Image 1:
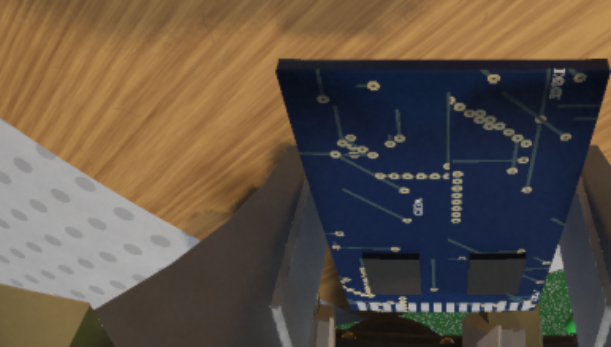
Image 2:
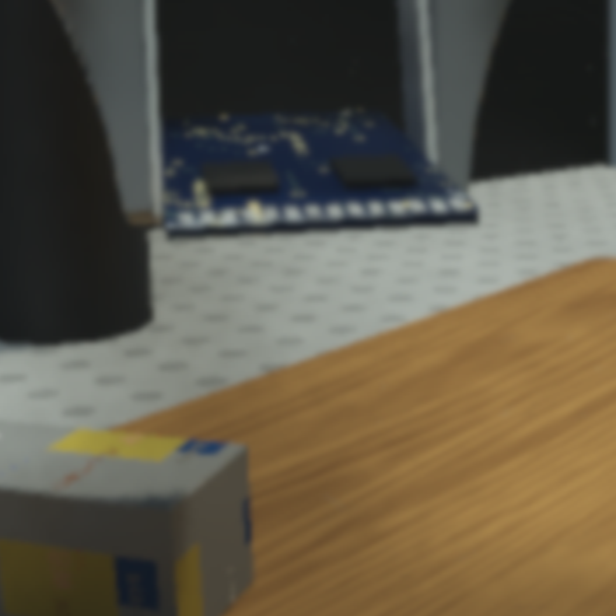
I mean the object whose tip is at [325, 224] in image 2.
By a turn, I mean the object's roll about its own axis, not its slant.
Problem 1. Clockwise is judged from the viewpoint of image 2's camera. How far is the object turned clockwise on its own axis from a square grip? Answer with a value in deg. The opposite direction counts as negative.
0
